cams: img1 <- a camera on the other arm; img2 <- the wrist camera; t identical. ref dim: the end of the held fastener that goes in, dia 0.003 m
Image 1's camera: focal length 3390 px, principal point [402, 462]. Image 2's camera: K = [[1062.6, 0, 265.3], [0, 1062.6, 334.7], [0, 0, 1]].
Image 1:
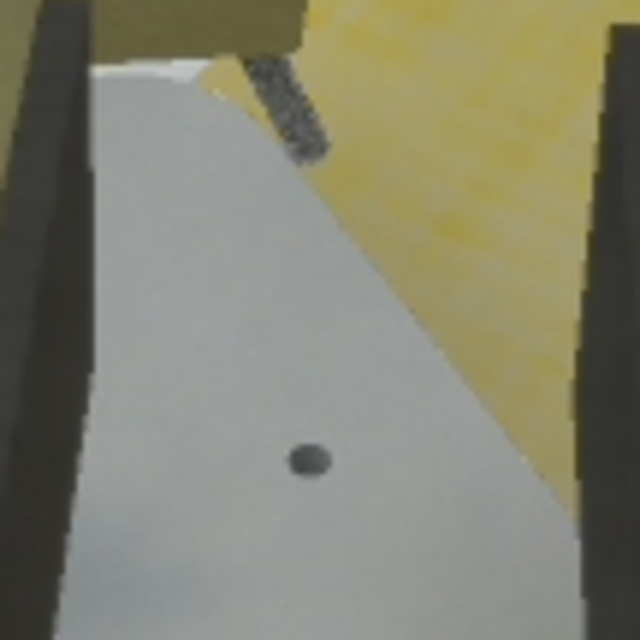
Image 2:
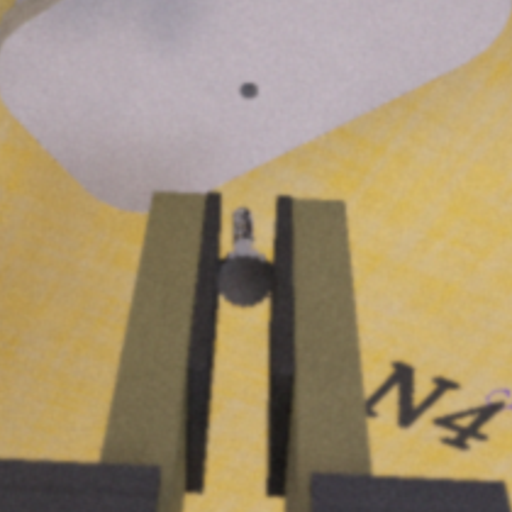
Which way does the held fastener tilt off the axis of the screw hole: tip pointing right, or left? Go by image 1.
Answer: Right

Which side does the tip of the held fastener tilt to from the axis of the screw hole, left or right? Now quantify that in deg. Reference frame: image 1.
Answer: Right, 22°
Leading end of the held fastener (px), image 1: [311, 151]
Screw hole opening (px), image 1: [310, 460]
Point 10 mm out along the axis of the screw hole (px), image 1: [310, 368]
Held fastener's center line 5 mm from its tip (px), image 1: [282, 96]
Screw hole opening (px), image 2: [249, 90]
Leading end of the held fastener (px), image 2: [242, 216]
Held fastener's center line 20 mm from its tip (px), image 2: [244, 267]
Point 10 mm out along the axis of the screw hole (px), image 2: [247, 127]
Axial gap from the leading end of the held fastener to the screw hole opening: 31.2 mm
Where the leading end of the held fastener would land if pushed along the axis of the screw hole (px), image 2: [249, 90]
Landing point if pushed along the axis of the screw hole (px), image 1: [310, 460]

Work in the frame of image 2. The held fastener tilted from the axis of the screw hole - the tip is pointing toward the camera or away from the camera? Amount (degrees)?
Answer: Away, 22°

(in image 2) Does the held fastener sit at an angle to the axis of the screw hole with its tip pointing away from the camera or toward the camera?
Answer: Away
